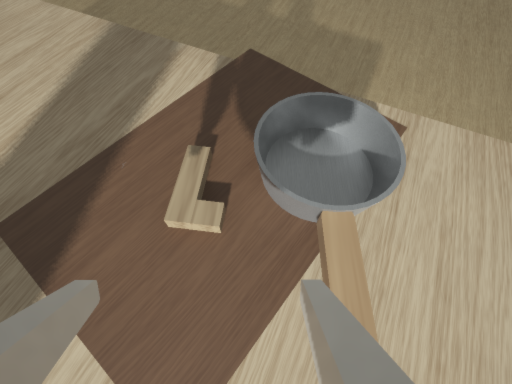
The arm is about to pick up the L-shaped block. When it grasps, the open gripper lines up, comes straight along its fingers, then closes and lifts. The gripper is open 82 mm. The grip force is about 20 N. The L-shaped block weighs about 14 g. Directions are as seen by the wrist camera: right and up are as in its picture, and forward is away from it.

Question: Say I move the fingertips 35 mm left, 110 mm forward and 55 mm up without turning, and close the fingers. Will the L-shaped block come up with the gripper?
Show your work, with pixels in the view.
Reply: Open fingertips: (137, 173) and (236, 173)
Their height above the table: 7 mm
Way in: clear.
The fingers overlap it by 14 mm from their tips.
Width at the pads: 19 mm
Once gripped, the pads press on it head-on.
Weight: about 14 g
Center of mass: (194, 191)
The pads can hold that.
Answer: Yes.

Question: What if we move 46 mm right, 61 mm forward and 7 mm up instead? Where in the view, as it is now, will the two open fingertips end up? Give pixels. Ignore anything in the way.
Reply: (227, 242) and (354, 242)

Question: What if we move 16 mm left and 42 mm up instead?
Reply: (59, 185) and (261, 186)

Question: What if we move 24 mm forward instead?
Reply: (127, 271) and (292, 270)

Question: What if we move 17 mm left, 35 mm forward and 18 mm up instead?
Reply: (106, 231) and (258, 231)

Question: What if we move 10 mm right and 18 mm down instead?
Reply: (122, 333) and (323, 331)

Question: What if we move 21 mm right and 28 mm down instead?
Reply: (149, 358) and (350, 356)

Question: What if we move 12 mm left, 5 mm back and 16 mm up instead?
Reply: (59, 252) and (272, 252)
